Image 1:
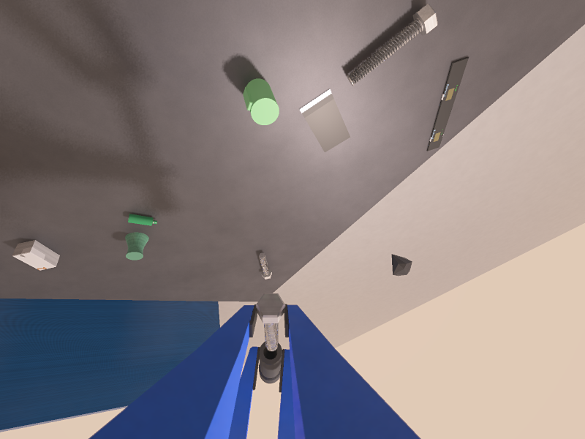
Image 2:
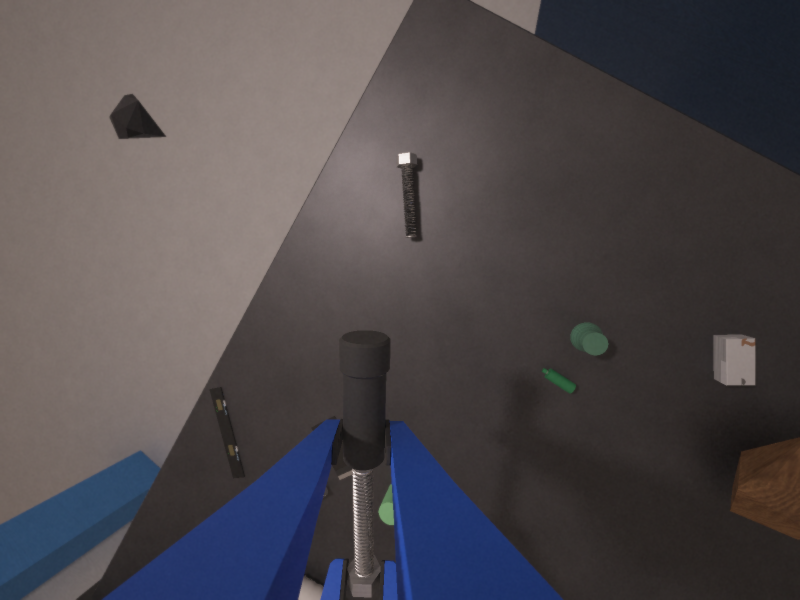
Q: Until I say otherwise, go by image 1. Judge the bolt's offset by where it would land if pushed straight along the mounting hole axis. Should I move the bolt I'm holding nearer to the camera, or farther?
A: I should move it nearer.
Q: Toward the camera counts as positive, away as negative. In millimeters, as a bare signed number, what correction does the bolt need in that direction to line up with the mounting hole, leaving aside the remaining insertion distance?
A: 3.0
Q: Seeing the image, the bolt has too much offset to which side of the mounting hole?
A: The right
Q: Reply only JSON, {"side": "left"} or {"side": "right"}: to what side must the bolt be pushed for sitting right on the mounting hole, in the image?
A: {"side": "left"}
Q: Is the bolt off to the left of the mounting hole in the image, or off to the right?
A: It's off to the right.
